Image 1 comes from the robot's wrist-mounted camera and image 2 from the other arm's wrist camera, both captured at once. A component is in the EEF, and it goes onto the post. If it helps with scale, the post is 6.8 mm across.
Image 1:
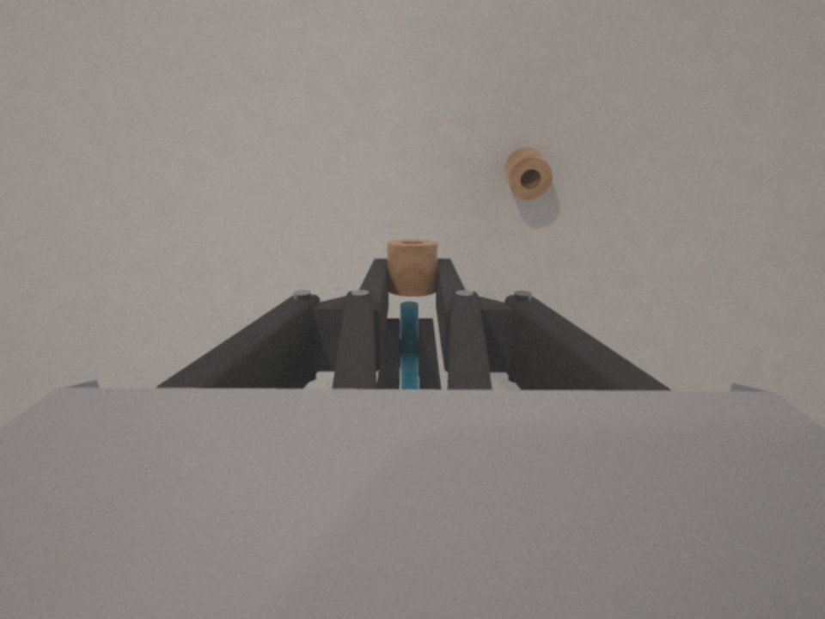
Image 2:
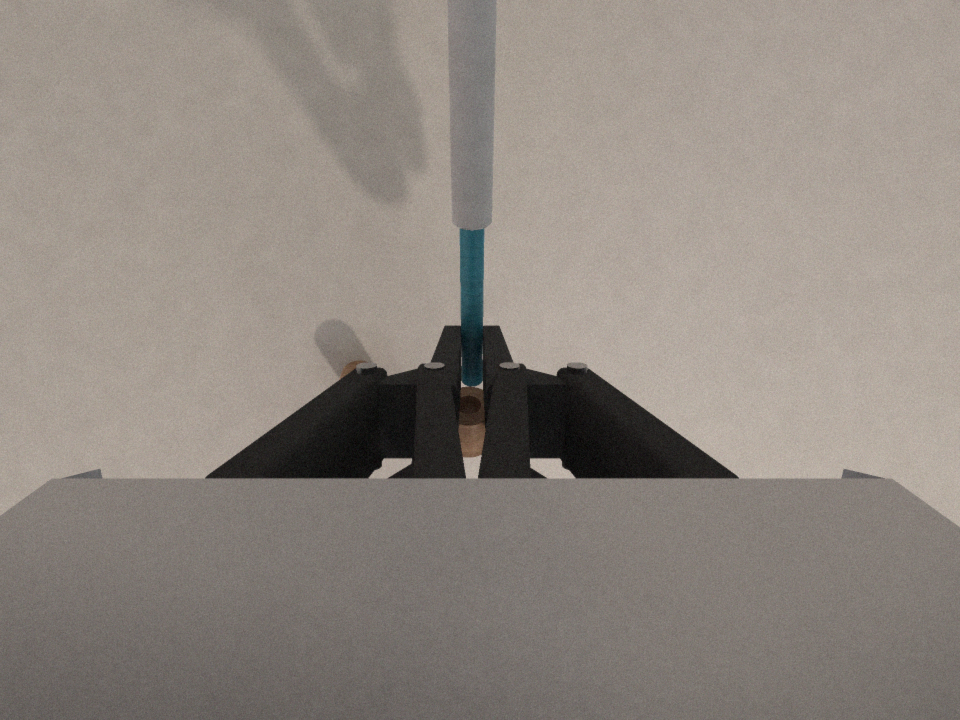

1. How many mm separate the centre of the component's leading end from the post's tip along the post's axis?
7 mm
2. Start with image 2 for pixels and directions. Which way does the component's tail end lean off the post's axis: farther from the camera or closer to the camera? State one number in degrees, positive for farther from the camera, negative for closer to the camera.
+7
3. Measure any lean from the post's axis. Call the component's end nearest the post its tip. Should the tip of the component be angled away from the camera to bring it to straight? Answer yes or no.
yes
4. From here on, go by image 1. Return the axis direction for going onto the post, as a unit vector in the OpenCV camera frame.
[0.01, 0.93, 0.38]
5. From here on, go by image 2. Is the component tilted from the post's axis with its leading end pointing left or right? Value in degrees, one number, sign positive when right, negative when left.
0
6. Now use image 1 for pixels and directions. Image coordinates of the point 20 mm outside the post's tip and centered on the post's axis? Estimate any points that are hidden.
(409, 250)
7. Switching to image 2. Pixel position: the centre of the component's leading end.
(468, 404)
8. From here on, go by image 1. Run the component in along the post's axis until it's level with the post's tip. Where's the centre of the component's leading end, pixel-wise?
(412, 309)
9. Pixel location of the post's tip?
(409, 304)
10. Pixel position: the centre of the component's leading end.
(412, 291)
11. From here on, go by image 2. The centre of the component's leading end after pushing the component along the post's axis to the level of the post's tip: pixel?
(468, 388)
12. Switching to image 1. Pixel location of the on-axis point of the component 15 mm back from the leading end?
(412, 247)
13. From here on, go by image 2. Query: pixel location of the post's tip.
(471, 380)
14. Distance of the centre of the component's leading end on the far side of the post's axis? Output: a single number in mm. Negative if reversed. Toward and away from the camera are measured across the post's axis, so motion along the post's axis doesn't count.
-4
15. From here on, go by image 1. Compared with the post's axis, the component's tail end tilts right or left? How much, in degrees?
0 degrees
